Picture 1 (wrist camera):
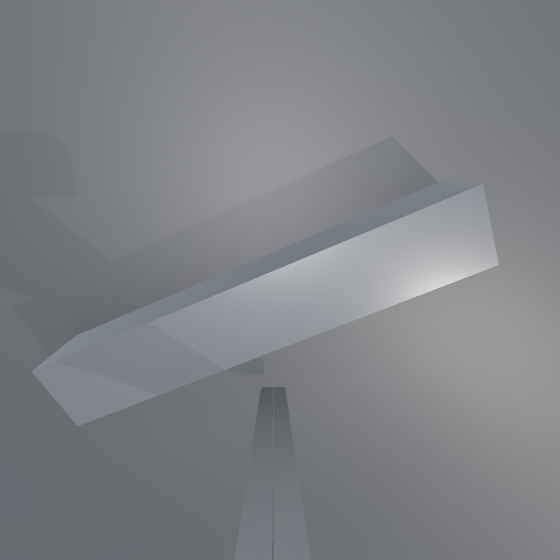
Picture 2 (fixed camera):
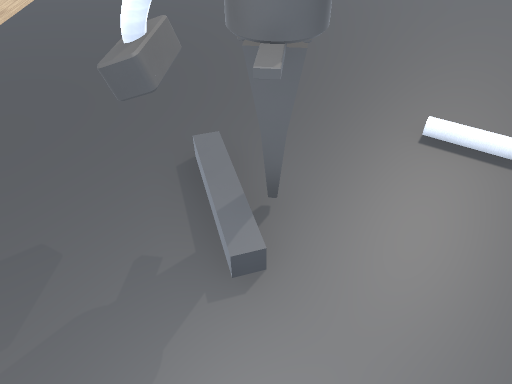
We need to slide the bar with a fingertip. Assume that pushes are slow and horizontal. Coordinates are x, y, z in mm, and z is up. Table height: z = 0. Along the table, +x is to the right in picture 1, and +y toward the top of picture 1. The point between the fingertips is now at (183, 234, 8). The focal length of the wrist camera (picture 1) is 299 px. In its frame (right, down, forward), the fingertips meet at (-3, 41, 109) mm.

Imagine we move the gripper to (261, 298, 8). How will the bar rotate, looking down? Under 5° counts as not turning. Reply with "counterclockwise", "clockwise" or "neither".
neither
